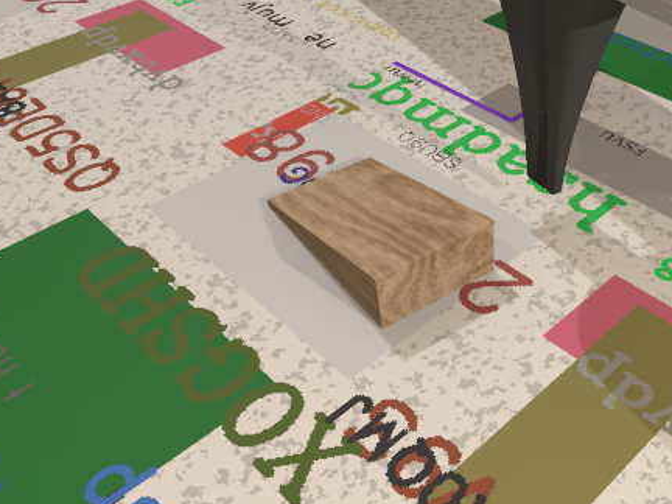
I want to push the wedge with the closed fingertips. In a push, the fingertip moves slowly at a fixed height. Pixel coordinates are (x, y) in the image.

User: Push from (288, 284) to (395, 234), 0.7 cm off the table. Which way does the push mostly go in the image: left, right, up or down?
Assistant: right

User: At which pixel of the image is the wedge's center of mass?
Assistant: (389, 235)

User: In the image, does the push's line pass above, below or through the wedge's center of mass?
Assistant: Through it

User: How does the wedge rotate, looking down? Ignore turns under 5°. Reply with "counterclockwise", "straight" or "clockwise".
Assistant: straight
